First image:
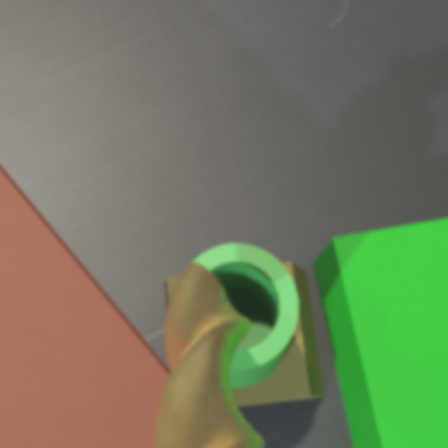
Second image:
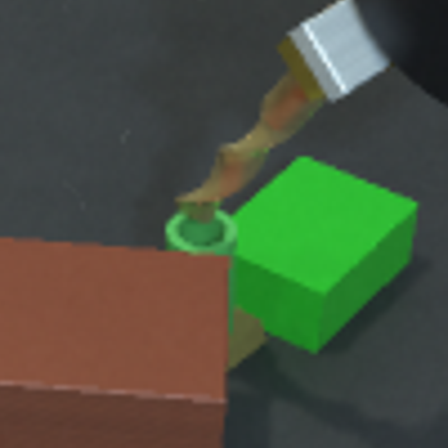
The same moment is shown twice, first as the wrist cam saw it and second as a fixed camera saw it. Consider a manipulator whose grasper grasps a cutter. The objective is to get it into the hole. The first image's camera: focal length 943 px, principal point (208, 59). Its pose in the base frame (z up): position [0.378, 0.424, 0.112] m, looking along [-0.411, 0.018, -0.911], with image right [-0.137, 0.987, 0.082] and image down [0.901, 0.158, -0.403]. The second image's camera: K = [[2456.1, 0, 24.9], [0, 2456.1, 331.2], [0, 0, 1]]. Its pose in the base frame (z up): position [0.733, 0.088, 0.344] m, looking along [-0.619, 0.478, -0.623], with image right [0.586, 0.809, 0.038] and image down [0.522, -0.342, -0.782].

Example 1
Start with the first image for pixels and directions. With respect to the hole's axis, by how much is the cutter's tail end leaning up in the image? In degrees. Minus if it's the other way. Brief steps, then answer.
Leading end at (208, 298)
30 mm back along its center line: (208, 405)
If it were straight, that would be at (200, 252)
The difference has a component of 147.5 px down in the image
At about 9.64 px/mm, that's 147.5 / 9.64 = 15.3 mm
Its tail end leans asin(15.3 / 30) = 31° that way, so its leading end points up in the image
Final answer: -31
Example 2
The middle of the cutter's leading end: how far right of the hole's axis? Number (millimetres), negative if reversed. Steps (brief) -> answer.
Leading end at (208, 298), hole at (236, 305)
Gap along the axis ≈ 9.6 mm
Pushed straight in, it lands at (209, 308)
Its miss has a component of 26.8 px left
Scale that way ≈ 6.8 px/mm
Offset = 26.8 / 6.8 = 3.9 mm
Final answer: -3.9
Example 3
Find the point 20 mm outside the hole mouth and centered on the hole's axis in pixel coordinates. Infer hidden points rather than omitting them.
(236, 280)
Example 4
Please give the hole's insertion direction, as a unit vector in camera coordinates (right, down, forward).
[0.03, 0.39, 0.92]
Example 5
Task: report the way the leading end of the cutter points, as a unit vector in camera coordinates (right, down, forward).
[0.00, -0.13, 0.99]
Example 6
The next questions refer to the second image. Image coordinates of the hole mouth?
(201, 230)
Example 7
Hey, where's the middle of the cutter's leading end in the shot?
(193, 209)
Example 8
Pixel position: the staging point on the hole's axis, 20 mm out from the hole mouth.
(203, 170)
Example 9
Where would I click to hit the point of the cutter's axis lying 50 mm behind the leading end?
(277, 118)
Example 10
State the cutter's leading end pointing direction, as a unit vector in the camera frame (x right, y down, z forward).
[-0.34, 0.39, 0.85]
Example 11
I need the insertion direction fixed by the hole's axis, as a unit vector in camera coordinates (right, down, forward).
[0.03, 0.73, 0.69]
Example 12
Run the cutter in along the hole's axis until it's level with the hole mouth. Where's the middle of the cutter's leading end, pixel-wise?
(192, 238)
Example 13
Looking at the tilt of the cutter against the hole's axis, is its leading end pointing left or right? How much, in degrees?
left, 23°
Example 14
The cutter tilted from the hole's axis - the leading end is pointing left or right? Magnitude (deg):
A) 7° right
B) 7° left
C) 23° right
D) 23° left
D
